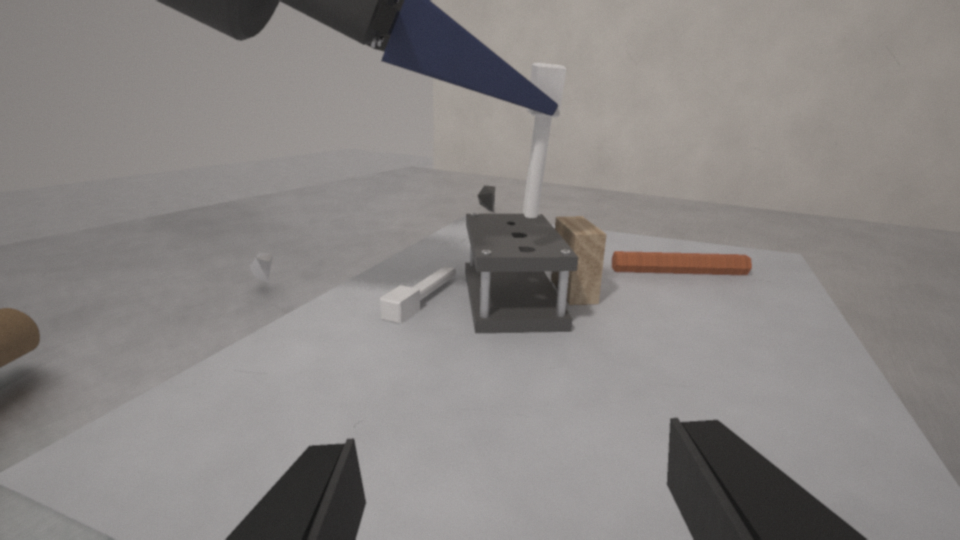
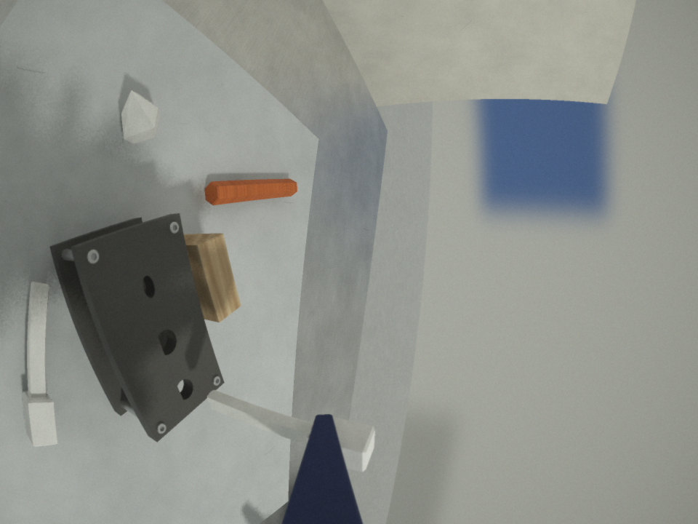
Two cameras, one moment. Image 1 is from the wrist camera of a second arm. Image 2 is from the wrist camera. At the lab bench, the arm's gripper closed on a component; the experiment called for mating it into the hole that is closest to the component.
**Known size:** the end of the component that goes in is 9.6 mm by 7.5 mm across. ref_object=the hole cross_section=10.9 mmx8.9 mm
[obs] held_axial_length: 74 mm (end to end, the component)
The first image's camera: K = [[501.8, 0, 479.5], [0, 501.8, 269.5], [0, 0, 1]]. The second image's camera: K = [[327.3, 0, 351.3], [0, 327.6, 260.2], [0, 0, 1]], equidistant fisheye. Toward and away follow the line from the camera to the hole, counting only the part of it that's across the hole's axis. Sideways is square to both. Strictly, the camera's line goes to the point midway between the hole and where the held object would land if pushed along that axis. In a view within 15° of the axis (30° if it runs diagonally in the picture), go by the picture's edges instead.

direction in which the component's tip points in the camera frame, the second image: [-0.95, -0.10, 0.31]
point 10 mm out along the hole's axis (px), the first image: (526, 231)
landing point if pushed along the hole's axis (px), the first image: (526, 249)
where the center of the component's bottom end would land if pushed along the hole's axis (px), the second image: (186, 388)
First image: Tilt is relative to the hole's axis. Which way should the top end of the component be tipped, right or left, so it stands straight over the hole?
It should be tipped left.
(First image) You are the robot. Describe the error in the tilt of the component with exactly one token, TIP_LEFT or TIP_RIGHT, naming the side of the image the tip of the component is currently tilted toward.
TIP_LEFT
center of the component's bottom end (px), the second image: (212, 399)
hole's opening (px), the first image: (525, 249)
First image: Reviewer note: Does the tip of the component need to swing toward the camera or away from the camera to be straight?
The tip needs to swing 4° toward the camera.
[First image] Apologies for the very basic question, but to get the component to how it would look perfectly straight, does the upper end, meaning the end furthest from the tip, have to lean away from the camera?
Yes
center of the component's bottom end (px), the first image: (528, 215)
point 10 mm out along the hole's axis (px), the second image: (198, 395)
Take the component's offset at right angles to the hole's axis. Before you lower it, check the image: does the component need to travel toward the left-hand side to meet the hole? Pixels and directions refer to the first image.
Yes
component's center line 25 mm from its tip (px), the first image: (535, 168)
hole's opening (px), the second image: (185, 389)
